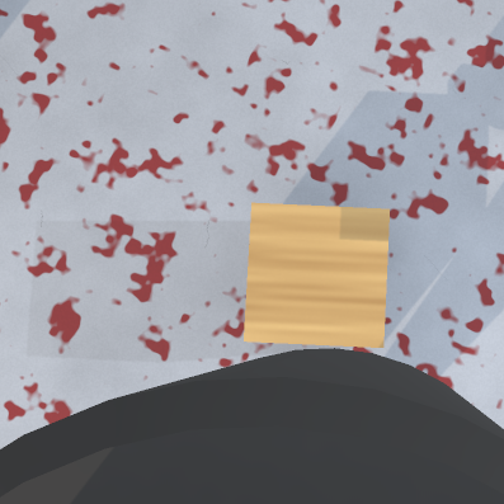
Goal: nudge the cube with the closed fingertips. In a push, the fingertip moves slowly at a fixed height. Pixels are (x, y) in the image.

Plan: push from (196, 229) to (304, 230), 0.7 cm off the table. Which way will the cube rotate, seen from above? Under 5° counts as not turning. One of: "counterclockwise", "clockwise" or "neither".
clockwise
